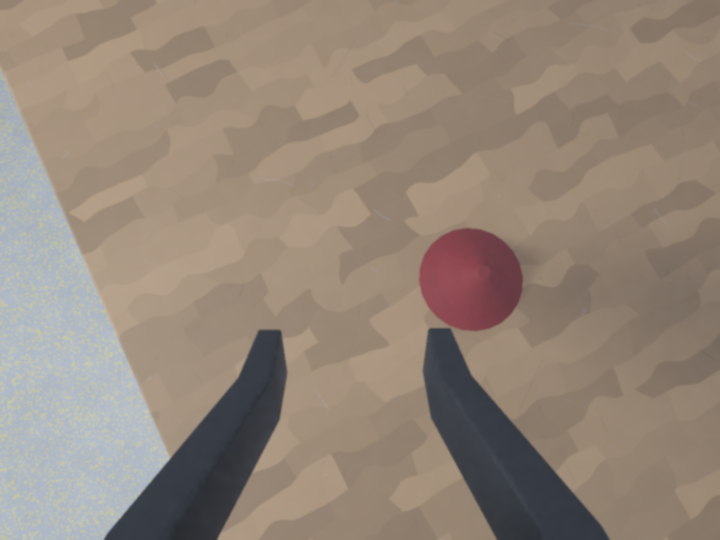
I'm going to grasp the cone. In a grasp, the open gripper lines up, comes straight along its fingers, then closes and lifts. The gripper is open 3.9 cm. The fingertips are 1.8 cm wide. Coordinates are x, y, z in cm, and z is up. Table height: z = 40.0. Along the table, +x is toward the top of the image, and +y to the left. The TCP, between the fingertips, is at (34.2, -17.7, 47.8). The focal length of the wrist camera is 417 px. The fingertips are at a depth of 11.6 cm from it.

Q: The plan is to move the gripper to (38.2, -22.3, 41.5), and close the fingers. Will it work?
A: No.
